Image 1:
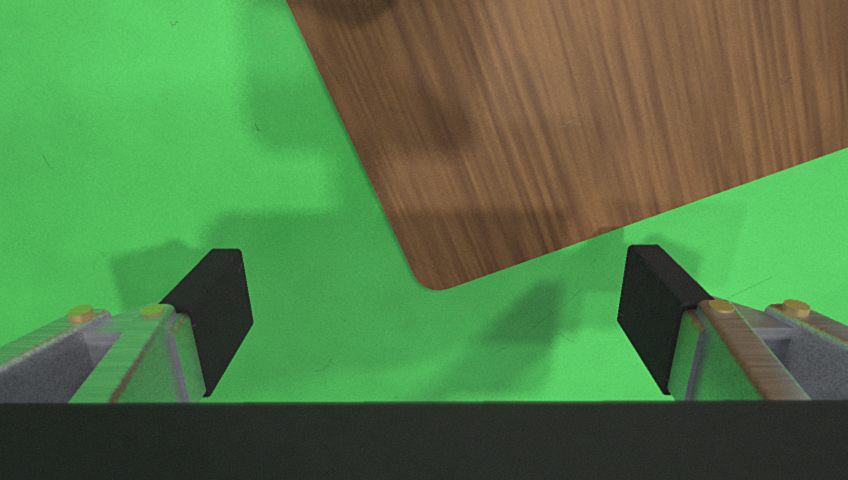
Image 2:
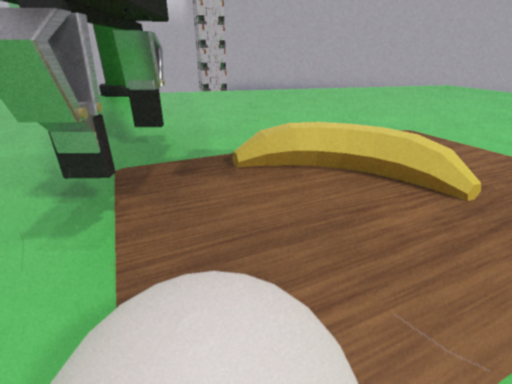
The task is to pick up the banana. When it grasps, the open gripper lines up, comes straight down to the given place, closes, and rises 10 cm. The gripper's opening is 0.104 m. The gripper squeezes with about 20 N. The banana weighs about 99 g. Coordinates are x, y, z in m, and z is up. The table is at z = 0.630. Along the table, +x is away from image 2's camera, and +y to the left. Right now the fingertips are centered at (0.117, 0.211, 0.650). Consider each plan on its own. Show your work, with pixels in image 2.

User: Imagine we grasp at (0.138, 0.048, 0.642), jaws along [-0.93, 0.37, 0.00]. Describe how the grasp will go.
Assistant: Open fingertips: (334, 170) and (349, 132)
Their height above the table: 0.012 m
Way in: clear.
The fingers overlap it by 0.019 m from their tips.
Width at the pads: 0.036 m
Once gripped, the pads press on it head-on.
Weight: about 99 g
Center of mass: (344, 150), 0.008 m horizontally from the middle of where it's gripped
The pads can hold that.
Answer: It's held firmly, and lifts cleanly.

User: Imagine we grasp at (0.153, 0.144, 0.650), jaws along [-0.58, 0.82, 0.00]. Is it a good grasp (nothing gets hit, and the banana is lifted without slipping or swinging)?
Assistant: Open fingertips: (163, 142) and (273, 124)
Their height above the table: 0.020 m
Way in: clear.
Between the pads: nothing. They close 0.013 m to the side of it.
Answer: No.

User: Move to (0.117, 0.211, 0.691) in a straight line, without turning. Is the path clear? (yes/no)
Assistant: Path of the gripper's tip: (127, 144) to (115, 84)
Height above the table: 0.020 m to 0.061 m
Nothing is in the way.
Answer: yes

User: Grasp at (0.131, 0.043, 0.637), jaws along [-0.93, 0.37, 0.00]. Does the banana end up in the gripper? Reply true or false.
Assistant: Open fingertips: (344, 181) and (356, 139)
Their height above the table: 0.007 m
Way in: clear.
The fingers overlap it by 0.023 m from their tips.
Width at the pads: 0.035 m
Once gripped, the pads press on it head-on.
Weight: about 99 g
Center of mass: (344, 150), 0.008 m horizontally from the middle of where it's gripped
The pads can hold that.
Answer: true
